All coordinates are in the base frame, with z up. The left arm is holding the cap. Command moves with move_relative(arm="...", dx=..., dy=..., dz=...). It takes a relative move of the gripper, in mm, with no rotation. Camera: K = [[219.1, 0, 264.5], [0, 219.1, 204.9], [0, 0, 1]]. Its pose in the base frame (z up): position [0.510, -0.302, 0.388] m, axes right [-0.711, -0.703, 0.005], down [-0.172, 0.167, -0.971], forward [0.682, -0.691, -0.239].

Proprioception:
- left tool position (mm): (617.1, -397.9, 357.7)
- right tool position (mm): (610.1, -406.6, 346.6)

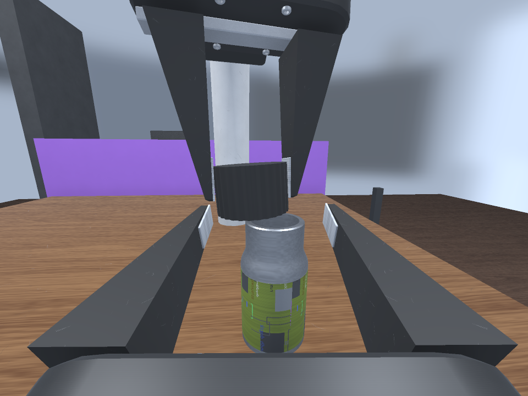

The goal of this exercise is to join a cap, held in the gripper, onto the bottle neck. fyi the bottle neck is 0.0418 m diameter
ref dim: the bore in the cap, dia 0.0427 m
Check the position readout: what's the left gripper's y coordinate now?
-397.9
